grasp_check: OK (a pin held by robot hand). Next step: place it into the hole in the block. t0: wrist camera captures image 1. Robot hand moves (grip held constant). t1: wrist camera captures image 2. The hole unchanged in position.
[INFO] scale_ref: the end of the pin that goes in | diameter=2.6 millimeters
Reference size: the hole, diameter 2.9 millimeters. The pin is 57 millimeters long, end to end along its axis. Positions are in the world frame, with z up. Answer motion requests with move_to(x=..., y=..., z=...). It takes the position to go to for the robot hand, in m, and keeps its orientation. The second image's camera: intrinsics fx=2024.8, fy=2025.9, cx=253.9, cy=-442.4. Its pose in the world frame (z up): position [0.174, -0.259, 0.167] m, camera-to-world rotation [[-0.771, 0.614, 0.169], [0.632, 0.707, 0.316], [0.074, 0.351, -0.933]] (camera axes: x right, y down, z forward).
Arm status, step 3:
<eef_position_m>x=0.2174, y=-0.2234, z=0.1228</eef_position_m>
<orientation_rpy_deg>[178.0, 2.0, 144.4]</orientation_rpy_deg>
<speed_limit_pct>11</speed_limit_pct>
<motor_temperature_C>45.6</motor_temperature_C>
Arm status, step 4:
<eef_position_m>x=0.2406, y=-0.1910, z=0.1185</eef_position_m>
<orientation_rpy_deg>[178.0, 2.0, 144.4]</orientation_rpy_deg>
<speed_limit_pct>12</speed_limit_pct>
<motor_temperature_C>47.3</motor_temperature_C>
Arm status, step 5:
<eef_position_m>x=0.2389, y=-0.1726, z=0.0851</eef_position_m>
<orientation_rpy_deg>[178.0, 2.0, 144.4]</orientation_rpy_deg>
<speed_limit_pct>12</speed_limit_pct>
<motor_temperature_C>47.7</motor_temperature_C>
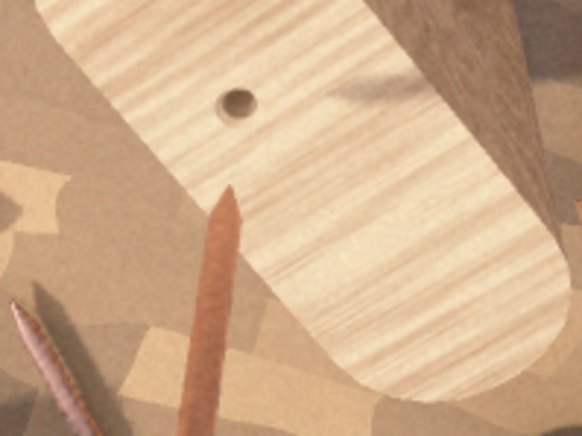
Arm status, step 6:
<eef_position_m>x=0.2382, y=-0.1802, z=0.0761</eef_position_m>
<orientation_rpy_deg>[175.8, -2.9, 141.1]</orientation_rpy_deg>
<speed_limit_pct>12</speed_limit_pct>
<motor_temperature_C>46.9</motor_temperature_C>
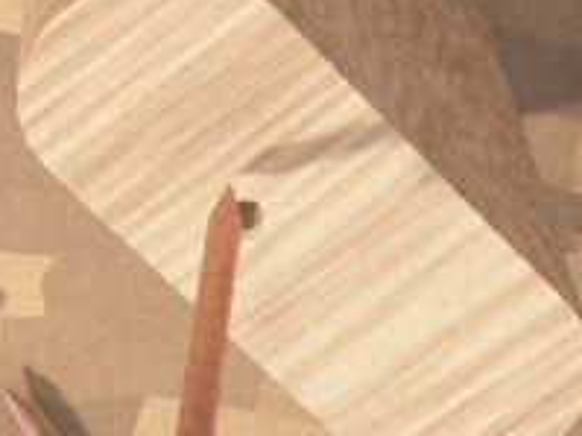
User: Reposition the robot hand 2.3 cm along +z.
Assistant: move_to(x=0.2382, y=-0.1802, z=0.0991)
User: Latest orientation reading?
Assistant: [175.8, -2.9, 141.1]
